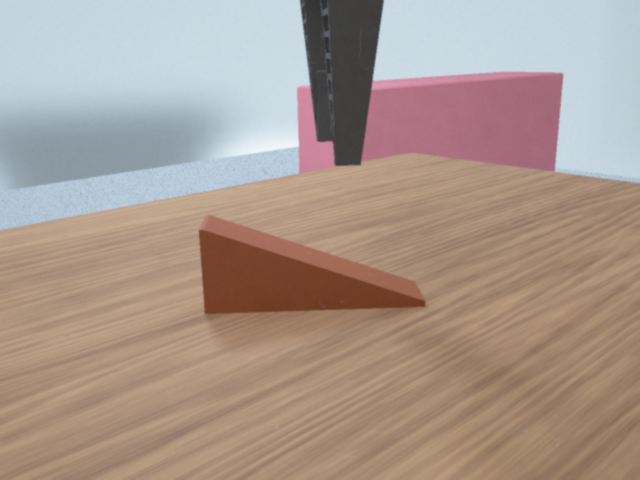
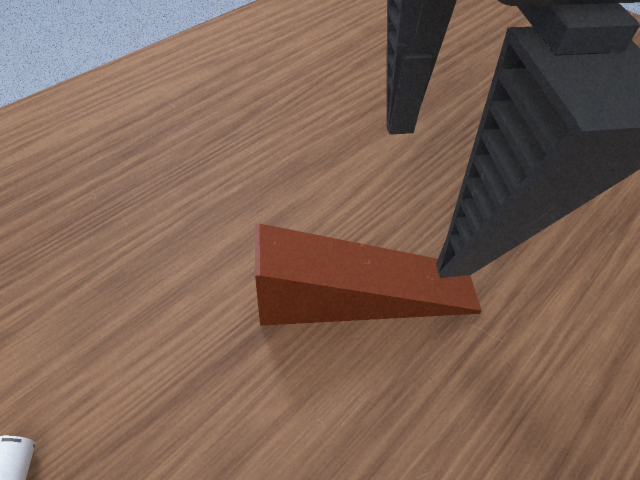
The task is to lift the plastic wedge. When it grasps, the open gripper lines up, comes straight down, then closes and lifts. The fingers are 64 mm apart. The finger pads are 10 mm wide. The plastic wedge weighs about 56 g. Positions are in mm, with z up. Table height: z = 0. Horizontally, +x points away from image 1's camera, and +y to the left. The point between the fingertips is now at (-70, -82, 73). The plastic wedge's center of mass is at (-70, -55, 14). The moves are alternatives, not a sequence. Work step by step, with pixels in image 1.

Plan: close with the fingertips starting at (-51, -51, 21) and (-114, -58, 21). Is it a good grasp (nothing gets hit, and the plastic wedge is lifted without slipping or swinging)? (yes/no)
Open fingertips: (275, 249) and (282, 295)
Their height above the table: 21 mm
Way in: clear.
The fingers overlap it by 10 mm from their tips.
Width at the pads: 26 mm
Once gripped, the pads press on it head-on.
Weight: about 56 g
Center of mass: (283, 274), 3 mm horizontally from the middle of where it's gripped
The pads can hold that.
Answer: yes

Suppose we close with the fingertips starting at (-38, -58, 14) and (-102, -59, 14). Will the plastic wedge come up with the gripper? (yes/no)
Open fingertips: (291, 254) and (286, 299)
Their height above the table: 14 mm
Way in: clear.
The fingers overlap it by 15 mm from their tips.
Width at the pads: 26 mm
Once gripped, the pads press on it head-on.
Weight: about 56 g
Center of mass: (283, 274), 3 mm horizontally from the middle of where it's gripped
The pads can hold that.
Answer: yes

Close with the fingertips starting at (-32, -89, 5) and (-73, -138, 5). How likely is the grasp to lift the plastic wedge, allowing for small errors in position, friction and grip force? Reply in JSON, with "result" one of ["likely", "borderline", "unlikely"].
Open fingertips: (348, 265) and (453, 291)
Their height above the table: 5 mm
Way in: clear.
The fingers overlap it by 4 mm from their tips.
They meet a corner or a slope.
That's too steep for friction to hold.
Answer: {"result": "unlikely"}

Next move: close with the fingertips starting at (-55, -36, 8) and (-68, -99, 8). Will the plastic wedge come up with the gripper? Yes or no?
Open fingertips: (247, 276) and (372, 283)
Their height above the table: 8 mm
Way in: a finger hits the plastic wedge at (230, 223).
Answer: No

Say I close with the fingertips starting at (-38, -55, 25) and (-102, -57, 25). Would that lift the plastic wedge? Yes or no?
Open fingertips: (285, 234) and (281, 276)
Their height above the table: 25 mm
Way in: clear.
The fingers overlap it by 5 mm from their tips.
Width at the pads: 26 mm
Once gripped, the pads press on it head-on.
Weight: about 56 g
Center of mass: (283, 274), 0 mm horizontally from the middle of where it's gripped
The pads can hold that.
Answer: Yes
